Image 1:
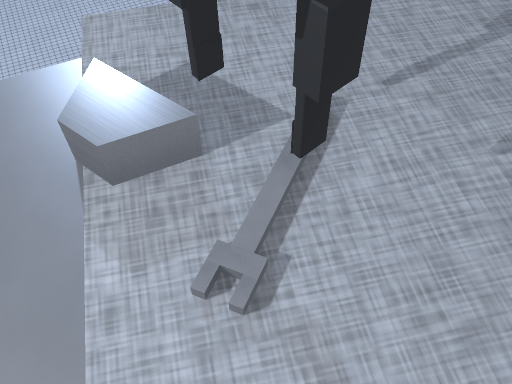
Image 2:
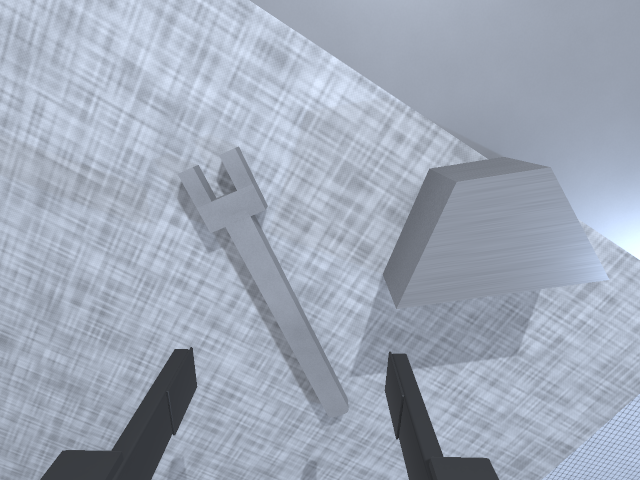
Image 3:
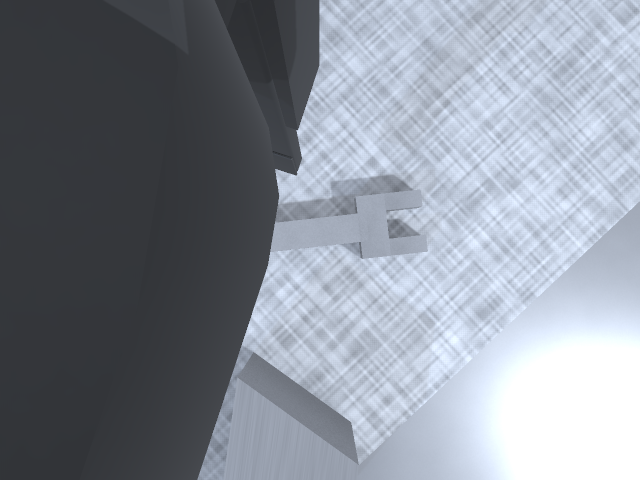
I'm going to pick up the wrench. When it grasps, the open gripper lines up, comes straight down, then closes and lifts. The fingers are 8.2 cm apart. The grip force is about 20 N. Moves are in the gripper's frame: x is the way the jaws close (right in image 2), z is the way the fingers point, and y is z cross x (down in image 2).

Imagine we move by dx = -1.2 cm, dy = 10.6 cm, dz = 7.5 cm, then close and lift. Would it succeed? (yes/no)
no
